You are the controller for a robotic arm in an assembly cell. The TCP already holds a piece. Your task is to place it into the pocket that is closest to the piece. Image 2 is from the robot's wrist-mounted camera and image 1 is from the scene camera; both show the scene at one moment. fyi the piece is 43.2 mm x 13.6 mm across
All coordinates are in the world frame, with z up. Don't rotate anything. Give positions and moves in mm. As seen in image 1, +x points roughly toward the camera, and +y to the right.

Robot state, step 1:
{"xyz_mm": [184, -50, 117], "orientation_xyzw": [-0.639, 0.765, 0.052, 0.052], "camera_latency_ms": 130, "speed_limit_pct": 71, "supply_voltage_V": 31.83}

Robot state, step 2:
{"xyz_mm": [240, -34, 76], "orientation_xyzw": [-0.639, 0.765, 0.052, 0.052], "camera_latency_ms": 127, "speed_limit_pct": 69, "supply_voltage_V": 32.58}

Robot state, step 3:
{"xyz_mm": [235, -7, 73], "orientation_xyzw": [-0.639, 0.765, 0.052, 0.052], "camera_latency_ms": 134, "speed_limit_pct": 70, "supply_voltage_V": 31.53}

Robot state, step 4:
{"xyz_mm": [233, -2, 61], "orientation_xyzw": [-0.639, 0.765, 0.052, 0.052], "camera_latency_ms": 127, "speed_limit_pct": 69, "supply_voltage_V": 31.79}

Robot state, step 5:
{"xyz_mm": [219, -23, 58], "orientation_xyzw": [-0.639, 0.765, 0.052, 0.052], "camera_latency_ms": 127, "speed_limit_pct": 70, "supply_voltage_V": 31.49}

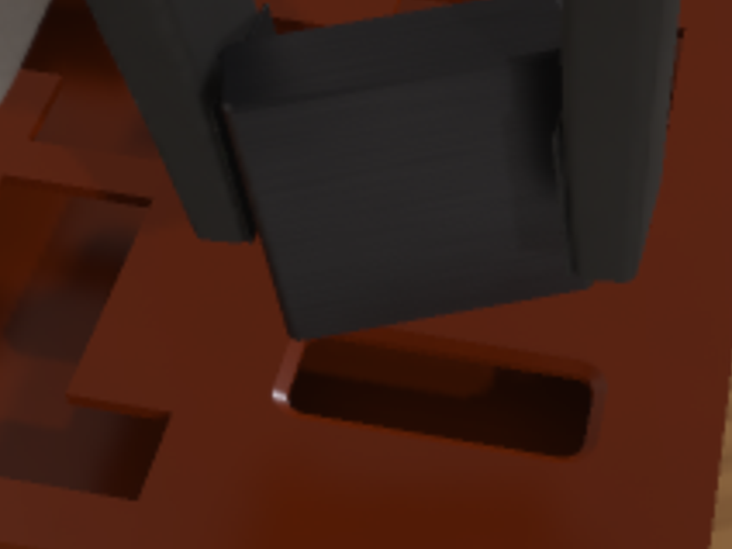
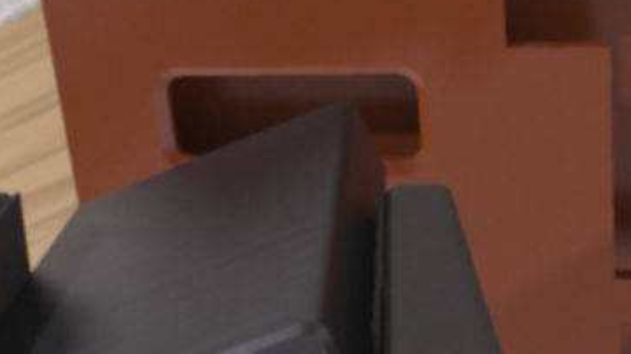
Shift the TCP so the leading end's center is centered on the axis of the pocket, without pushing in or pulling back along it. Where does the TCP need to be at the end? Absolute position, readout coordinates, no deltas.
[215, -22, 58]
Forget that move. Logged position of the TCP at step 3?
[235, -7, 73]
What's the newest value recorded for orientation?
[-0.639, 0.765, 0.052, 0.052]
